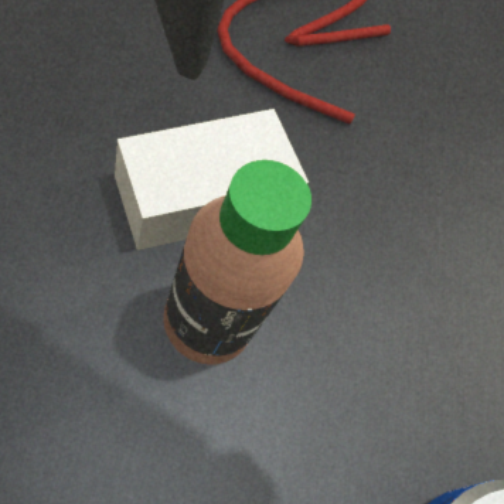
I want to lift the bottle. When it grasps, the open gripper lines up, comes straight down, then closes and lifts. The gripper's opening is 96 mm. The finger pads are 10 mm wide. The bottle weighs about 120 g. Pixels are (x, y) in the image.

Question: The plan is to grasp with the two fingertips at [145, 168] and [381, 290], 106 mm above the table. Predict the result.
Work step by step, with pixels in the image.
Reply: Way in: clear.
The fingers overlap it by 24 mm from their tips.
Width at the pads: 29 mm
Once gripped, the pads press on it about 25° from head-on.
Weight: about 120 g
Center of mass: [228, 277], 0 mm horizontally from the middle of where it's gripped
The pads can hold that.
Answer: It's held firmly, and lifts cleanly.
